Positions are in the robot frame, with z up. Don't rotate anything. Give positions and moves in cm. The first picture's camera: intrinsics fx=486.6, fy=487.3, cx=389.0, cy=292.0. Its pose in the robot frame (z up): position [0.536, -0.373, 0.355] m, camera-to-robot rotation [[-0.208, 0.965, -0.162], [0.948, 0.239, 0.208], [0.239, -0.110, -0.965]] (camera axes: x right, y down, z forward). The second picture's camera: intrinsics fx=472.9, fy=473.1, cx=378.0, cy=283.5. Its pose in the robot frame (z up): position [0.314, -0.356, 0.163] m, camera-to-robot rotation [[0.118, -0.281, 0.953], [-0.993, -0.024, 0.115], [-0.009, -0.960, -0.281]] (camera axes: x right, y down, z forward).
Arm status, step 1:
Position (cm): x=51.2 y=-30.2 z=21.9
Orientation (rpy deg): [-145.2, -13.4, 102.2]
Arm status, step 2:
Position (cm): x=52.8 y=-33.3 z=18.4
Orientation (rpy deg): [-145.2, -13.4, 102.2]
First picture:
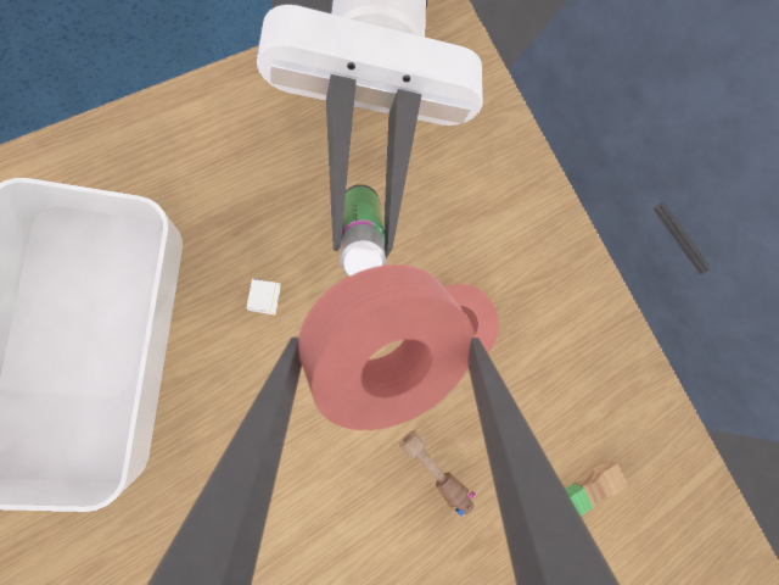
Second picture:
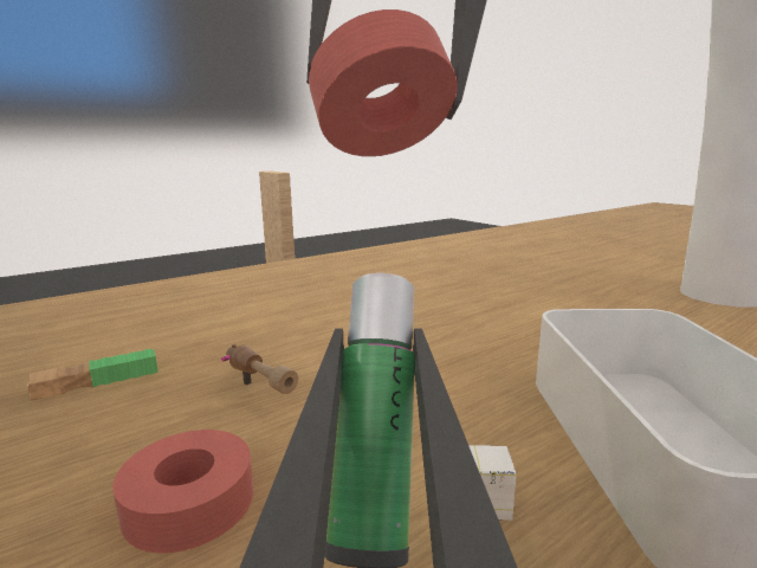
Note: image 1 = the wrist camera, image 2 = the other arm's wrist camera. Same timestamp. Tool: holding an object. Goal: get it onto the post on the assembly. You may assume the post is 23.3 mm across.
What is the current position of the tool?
x=52.8 y=-33.3 z=18.4

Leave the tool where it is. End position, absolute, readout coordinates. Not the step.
x=52.8 y=-33.3 z=18.4

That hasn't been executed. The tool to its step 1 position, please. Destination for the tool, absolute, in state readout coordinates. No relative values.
x=51.2 y=-30.2 z=21.9

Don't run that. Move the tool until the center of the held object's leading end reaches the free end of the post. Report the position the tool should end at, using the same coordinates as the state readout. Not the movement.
x=49.0 y=-33.4 z=12.0
